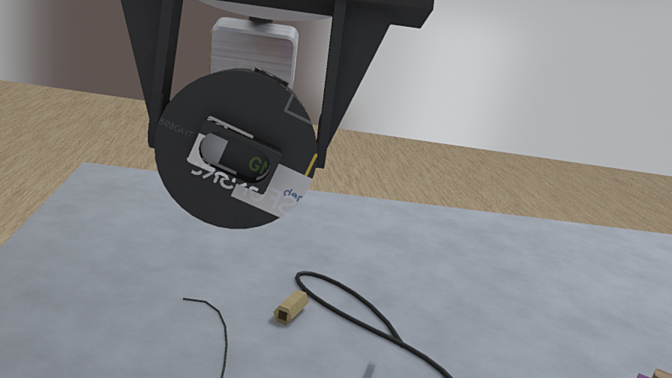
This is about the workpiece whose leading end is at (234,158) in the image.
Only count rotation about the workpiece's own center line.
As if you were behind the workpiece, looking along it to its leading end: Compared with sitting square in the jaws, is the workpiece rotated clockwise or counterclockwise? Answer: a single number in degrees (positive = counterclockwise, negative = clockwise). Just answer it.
19
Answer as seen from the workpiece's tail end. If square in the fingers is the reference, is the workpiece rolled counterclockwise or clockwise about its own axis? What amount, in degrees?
Counterclockwise, 19 degrees
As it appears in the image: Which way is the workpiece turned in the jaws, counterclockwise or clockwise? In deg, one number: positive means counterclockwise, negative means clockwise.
-19
